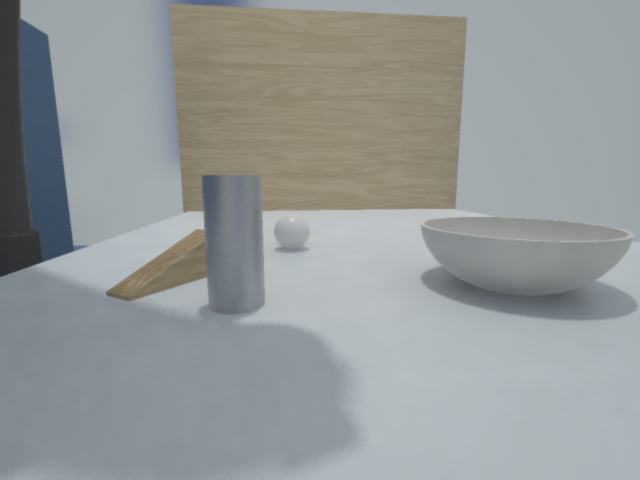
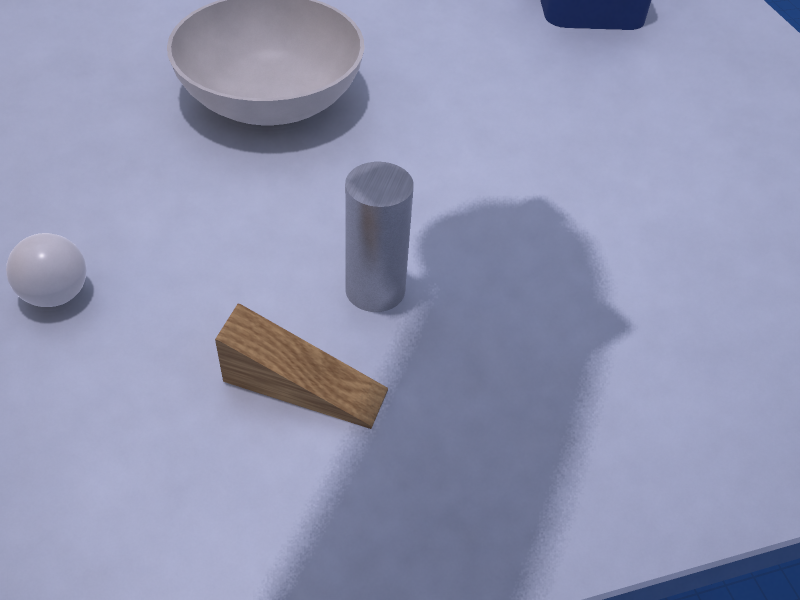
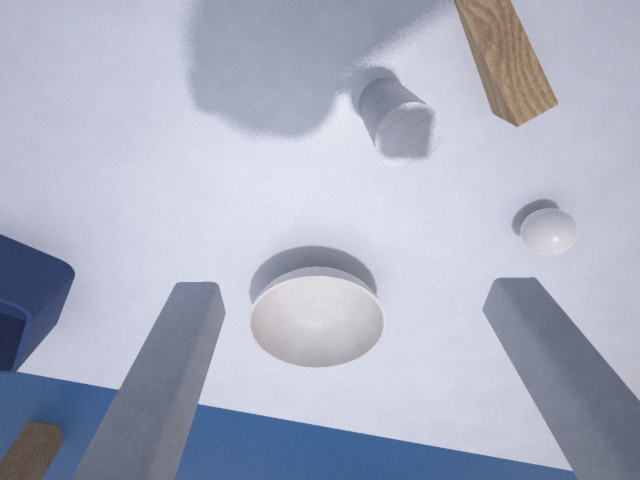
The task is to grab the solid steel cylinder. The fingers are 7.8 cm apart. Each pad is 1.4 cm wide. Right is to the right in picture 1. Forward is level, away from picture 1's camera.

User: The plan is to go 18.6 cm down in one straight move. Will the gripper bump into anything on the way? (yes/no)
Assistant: yes
